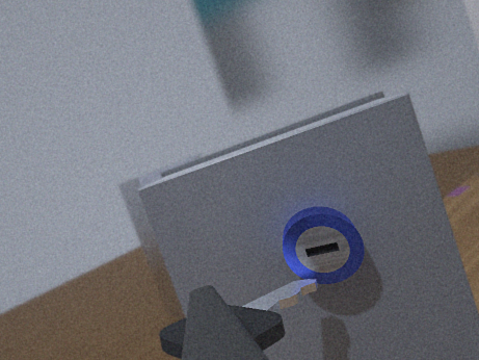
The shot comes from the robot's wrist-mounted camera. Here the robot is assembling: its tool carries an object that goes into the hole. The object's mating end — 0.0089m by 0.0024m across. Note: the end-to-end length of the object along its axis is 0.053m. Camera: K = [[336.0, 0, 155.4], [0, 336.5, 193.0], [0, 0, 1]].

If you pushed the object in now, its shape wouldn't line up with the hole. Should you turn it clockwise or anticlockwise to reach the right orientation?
Turn it anticlockwise.

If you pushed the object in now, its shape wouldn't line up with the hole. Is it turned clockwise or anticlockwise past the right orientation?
It's turned clockwise past it.

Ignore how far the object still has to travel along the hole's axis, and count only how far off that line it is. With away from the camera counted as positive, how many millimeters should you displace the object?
-9.4 mm

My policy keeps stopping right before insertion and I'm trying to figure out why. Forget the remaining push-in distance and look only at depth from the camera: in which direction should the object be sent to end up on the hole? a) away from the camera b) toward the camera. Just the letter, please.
b

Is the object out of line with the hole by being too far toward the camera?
No

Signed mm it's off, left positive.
4.5 mm

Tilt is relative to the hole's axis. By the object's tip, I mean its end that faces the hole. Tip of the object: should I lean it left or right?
Left.

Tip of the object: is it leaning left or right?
Right.

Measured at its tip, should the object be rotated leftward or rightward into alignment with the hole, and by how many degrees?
Leftward, 32°
